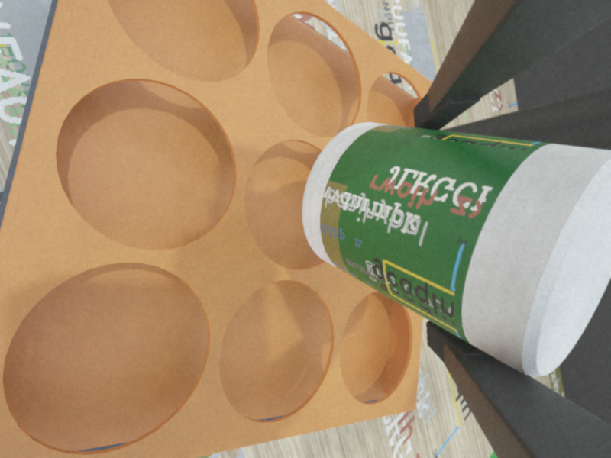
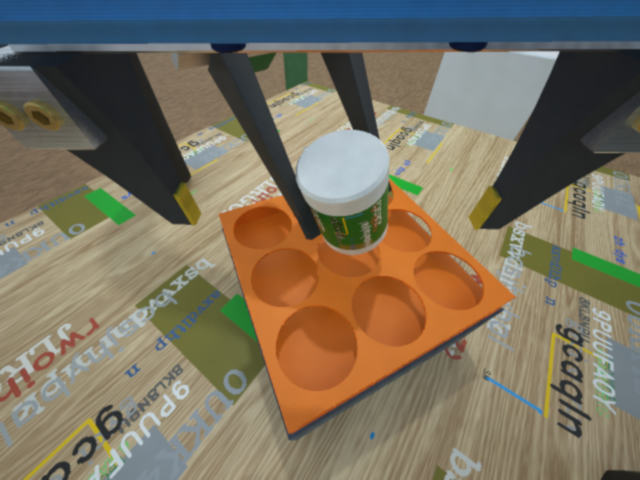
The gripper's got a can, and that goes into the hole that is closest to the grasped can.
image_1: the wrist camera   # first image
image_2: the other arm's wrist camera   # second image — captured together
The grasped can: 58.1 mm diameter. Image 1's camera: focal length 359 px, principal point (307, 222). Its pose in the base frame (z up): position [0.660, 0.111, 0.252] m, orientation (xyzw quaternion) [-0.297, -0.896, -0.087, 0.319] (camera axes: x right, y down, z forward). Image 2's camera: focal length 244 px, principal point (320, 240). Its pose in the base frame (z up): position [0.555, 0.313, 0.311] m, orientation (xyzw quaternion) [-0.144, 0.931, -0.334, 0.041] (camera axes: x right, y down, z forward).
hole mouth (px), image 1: (302, 204)
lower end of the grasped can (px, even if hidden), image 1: (356, 196)
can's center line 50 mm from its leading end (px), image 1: (474, 235)
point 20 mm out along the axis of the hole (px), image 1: (330, 201)
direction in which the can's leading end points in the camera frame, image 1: [-0.61, -0.29, 0.73]
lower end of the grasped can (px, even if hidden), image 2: (353, 225)
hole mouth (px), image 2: (348, 250)
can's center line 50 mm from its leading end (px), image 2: (346, 191)
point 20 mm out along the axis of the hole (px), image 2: (350, 237)
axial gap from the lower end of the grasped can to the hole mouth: 36 mm
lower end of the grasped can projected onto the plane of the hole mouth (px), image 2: (349, 249)
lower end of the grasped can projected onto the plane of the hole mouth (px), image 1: (302, 203)

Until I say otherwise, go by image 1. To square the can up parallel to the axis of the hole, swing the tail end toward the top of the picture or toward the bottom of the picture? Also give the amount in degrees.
up, 19°

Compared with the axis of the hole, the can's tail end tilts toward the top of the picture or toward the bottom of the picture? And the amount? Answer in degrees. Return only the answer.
down, 19°

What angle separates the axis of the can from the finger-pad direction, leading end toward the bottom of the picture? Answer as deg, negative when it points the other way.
-19

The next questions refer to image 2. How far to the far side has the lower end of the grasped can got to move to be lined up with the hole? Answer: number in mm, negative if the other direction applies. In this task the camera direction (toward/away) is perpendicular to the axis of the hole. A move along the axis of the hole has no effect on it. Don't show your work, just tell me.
-1

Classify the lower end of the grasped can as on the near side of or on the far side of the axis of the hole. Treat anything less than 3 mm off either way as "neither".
neither
